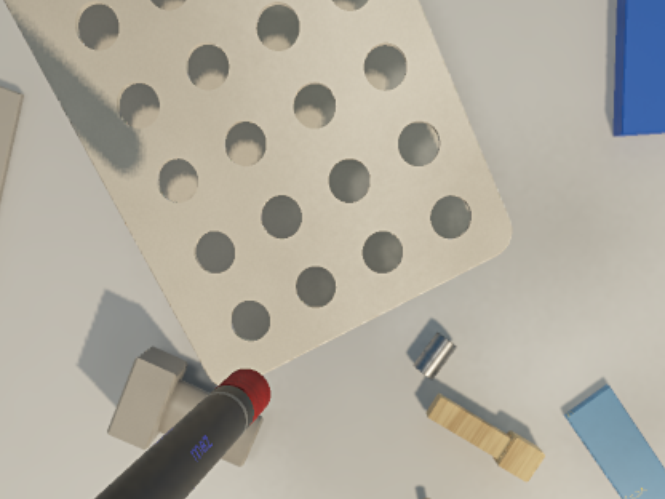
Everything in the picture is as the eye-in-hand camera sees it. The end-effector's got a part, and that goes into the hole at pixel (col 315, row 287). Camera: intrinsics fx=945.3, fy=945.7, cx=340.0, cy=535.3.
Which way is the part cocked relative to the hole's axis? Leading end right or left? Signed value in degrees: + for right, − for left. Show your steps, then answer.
Leading end at (249, 390)
50 mm back along its center line: (162, 477)
If it were straight, that would be at (225, 443)
The difference has a component of 65.9 px left
At about 5.93 px/mm, that's 65.9 / 5.93 = 11.1 mm
Its tail end leans asin(11.1 / 50) = 13° that way, so its leading end points right
So: 13

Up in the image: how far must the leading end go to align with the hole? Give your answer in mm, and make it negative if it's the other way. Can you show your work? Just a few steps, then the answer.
Leading end at (249, 390), hole at (315, 287)
Gap along the axis ≈ 57.6 mm
Pushed straight in, it lands at (265, 352)
Its miss has a component of 65.8 px down in the image
Scale that way ≈ 3.75 px/mm
Offset = 65.8 / 3.75 = 17.5 mm
So: 17.5

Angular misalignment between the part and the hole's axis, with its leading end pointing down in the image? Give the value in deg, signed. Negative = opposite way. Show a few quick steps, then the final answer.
Leading end at (249, 390)
50 mm back along its center line: (162, 477)
If it were straight, that would be at (225, 443)
The difference has a component of 36.5 px down in the image
At about 5.76 px/mm, that's 36.5 / 5.76 = 6.3 mm
Its tail end leans asin(6.3 / 50) = 7° that way, so its leading end points up in the image
So: -7

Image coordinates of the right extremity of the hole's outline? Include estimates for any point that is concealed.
(336, 287)

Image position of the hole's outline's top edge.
(315, 266)

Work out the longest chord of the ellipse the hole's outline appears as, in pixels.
42

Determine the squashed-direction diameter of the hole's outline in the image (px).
40
